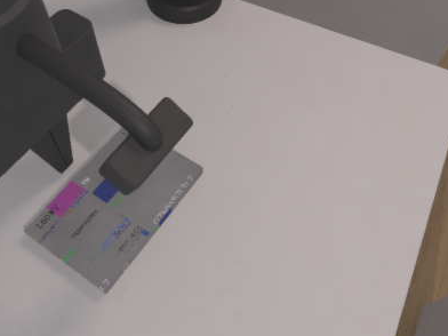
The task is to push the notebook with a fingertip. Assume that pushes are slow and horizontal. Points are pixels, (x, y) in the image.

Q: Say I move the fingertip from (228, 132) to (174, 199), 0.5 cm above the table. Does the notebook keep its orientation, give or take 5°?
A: No
